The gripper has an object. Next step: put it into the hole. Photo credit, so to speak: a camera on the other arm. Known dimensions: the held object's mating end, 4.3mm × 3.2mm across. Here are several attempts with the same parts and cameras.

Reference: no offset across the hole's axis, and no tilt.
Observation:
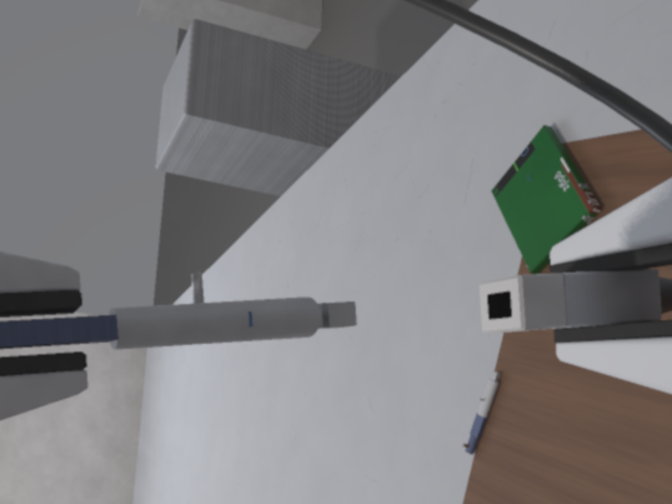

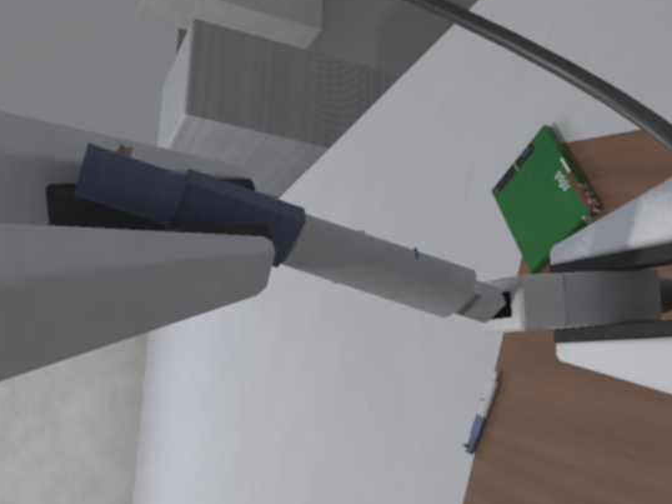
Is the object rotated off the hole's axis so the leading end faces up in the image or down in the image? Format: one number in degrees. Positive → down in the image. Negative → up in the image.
19
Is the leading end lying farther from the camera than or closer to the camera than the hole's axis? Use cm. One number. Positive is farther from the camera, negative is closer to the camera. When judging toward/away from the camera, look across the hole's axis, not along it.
0.01
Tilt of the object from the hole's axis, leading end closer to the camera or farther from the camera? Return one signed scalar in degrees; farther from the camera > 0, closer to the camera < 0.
-2
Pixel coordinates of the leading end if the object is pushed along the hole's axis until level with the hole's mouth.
[498, 305]

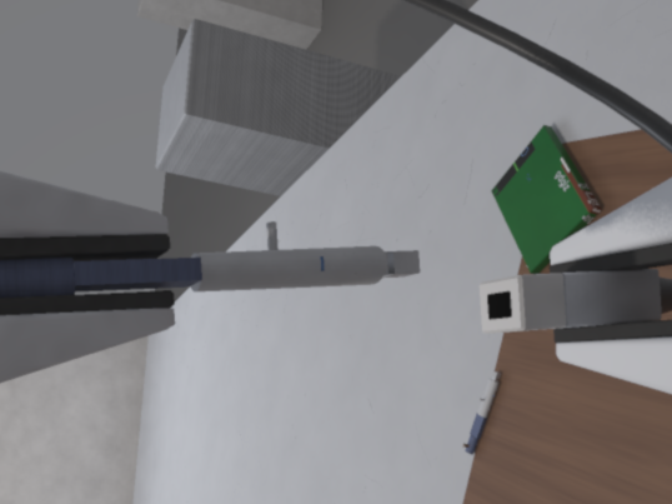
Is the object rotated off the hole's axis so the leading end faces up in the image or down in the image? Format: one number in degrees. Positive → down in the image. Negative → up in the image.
0
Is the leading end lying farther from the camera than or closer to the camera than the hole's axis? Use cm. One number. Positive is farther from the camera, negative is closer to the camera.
0.37
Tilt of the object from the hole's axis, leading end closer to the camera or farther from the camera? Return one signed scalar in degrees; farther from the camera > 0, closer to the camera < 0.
-3
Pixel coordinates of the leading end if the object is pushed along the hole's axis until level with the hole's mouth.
[481, 261]

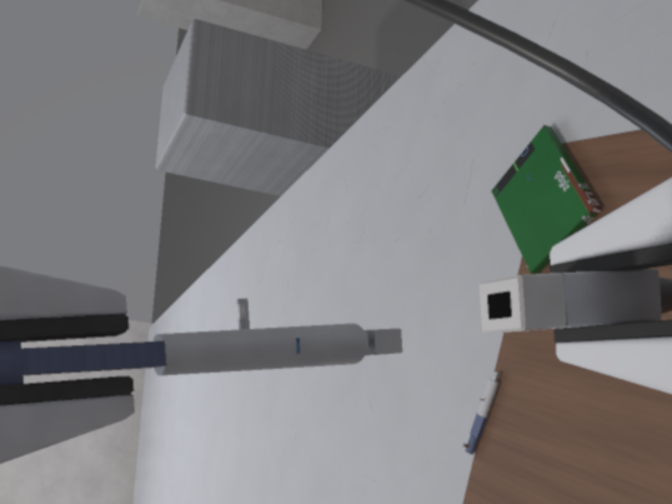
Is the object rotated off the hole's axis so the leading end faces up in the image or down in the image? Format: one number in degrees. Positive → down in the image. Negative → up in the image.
1
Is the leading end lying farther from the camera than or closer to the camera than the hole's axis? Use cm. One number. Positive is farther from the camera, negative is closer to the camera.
-0.26
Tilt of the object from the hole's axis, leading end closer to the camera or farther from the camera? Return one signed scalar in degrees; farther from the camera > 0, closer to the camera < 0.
0
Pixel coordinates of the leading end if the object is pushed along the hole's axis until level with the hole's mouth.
[513, 332]

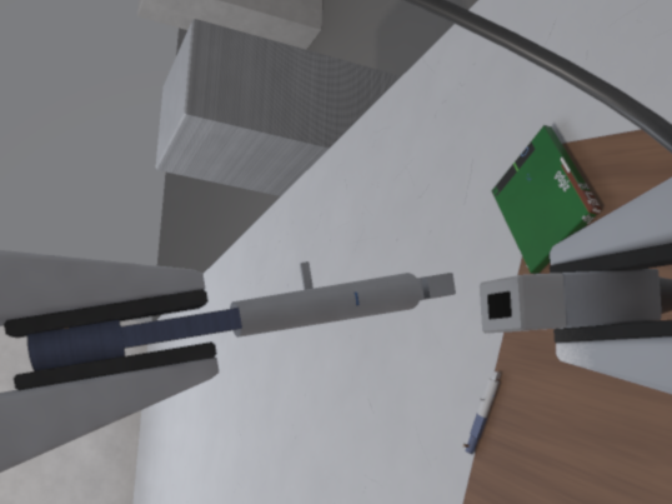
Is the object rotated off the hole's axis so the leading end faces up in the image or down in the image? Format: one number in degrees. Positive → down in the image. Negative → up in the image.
-6
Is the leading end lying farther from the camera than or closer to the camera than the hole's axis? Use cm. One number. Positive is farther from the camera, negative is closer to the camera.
0.37
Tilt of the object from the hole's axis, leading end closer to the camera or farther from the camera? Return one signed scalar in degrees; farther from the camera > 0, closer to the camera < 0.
-8
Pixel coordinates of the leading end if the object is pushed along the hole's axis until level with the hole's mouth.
[481, 283]
